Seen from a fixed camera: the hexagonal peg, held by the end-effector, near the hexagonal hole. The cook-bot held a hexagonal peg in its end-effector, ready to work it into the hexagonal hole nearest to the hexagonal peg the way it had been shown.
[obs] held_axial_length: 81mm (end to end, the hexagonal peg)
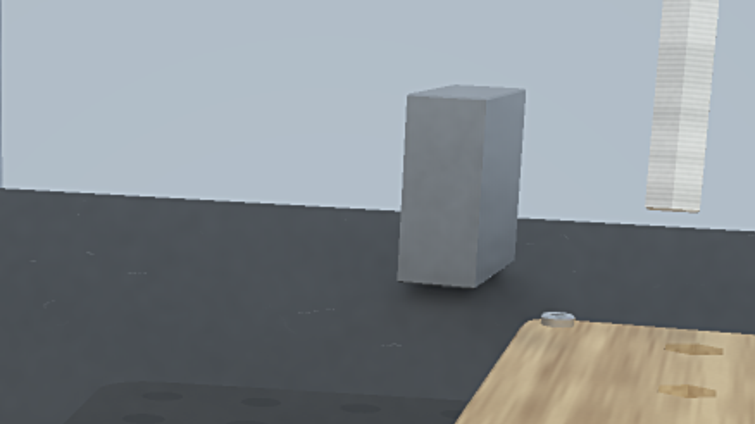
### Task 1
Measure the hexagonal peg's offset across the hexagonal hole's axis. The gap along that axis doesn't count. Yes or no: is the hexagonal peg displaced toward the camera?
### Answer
Yes

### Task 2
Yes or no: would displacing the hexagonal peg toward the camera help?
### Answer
No

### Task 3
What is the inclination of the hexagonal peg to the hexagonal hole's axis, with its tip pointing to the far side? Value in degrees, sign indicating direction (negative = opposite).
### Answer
-7

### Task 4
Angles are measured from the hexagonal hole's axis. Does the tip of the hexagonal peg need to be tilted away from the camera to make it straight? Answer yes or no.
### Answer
yes

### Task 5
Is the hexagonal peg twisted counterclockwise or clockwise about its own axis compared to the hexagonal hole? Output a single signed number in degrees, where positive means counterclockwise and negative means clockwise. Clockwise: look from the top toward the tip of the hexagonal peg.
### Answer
1

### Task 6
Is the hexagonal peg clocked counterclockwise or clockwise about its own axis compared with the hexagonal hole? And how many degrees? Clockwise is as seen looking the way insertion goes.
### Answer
1° counterclockwise

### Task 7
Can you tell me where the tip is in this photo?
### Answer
(672, 211)

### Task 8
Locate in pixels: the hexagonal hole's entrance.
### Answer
(687, 391)

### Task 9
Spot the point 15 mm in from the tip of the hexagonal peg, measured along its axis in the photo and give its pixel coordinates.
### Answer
(683, 90)

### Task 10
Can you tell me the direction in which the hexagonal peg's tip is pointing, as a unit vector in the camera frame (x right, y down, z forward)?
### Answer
[-0.07, 0.99, 0.13]

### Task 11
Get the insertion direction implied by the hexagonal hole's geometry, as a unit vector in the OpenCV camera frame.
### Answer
[-0.04, 0.97, 0.26]

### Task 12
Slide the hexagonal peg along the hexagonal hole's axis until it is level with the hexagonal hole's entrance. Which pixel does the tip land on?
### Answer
(655, 392)

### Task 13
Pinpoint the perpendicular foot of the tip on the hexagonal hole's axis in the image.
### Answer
(704, 210)
